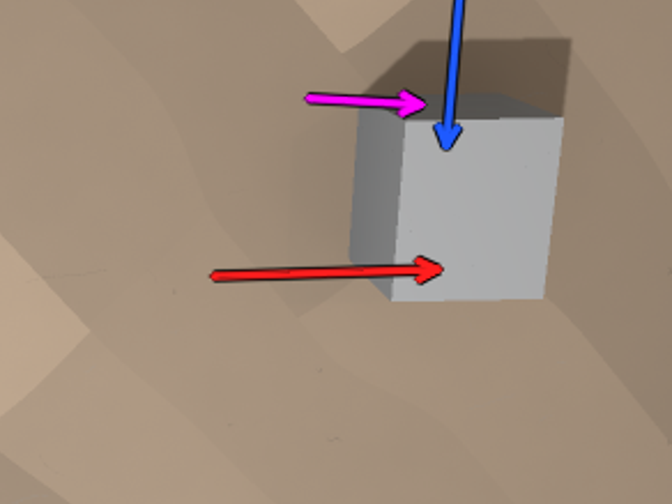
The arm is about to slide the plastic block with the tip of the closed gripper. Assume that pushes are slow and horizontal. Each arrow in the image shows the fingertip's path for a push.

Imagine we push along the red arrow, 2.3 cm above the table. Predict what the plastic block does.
It slides, and turns counterclockwise by about 30° (seen from above).

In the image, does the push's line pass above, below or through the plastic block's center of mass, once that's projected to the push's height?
Below it

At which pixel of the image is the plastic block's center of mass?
[447, 193]

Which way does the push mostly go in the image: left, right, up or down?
right

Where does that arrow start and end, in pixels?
From [214, 276] to [437, 269]
